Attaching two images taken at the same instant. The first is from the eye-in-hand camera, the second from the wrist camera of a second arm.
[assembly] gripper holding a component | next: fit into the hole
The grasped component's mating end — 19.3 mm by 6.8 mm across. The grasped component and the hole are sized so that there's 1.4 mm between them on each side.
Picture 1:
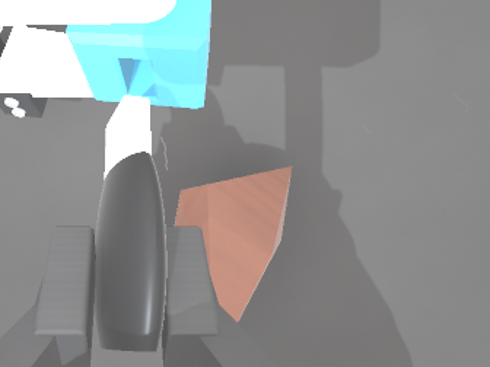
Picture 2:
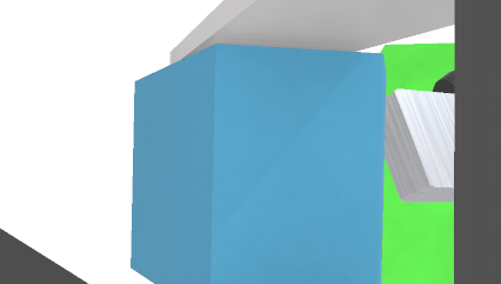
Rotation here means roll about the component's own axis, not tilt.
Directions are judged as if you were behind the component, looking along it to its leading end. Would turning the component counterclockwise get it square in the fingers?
yes

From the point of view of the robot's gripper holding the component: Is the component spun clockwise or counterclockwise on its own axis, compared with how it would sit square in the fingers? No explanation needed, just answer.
clockwise
